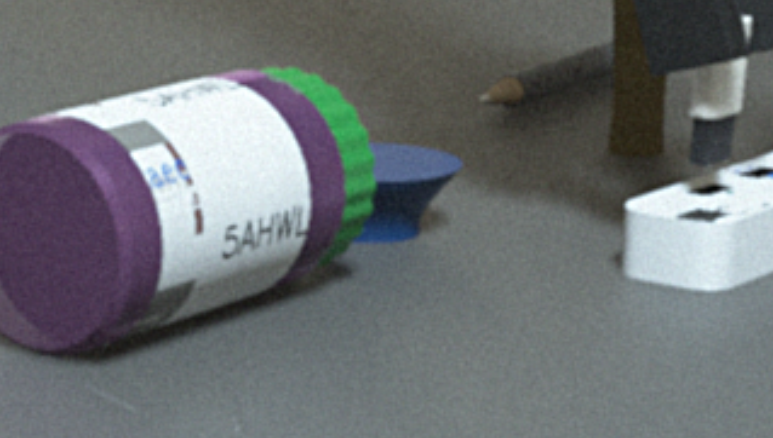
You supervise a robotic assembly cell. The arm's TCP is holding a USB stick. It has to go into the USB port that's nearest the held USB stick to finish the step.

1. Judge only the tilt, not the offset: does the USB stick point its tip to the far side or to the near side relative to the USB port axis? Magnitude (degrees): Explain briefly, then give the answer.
If it were straight, the USB stick would be seen about 78° from end-on
It's seen about 77° from end-on
Its tail end leans 78 - 77 = 1° to the near side, so its tip points to the far side
Answer: 1° to the far side
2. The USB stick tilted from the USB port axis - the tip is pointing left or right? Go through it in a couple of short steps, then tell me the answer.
Tip at [709, 161]
20 mm back along its center line: [718, 79]
If it were straight, that would be at [715, 79]
The difference has a component of 3.4 px right
At about 4.41 px/mm, that's 3.4 / 4.41 = 0.8 mm
Its tail end leans asin(0.8 / 20) = 2° that way, so its tip points left
Answer: Left
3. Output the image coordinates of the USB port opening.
[709, 190]
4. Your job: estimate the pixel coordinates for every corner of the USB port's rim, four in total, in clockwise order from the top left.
[688, 193], [713, 184], [731, 187], [706, 195]
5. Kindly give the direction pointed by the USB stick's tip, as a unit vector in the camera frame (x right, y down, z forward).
[-0.01, 0.95, 0.31]
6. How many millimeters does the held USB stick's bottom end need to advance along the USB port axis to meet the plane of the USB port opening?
7.3 mm
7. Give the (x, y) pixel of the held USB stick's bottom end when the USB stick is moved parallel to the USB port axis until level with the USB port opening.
[707, 191]
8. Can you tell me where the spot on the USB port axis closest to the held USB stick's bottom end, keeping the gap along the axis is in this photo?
[712, 160]
